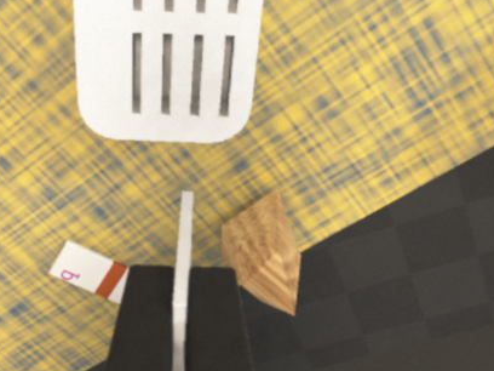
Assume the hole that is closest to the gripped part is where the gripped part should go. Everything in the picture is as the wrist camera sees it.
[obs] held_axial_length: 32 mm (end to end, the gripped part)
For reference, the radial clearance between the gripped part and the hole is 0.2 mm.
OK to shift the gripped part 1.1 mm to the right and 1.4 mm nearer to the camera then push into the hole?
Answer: No. That move goes the wrong way. Tilt the gripped part's tail end 2° nearer to the camera, pivoting on its leading end. Move the gripped part 1.1 mm to the right and 1.4 mm further from the camera. Then guide it straight in.
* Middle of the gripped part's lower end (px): (186, 239)
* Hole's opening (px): (196, 77)
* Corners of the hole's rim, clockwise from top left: (194, 35), (203, 35), (198, 116), (189, 116)
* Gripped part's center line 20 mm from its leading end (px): (181, 308)
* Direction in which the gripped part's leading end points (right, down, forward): [0.10, -0.65, 0.75]
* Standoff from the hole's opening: 79.6 mm
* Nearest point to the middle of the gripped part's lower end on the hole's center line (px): (191, 245)
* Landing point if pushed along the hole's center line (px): (192, 72)
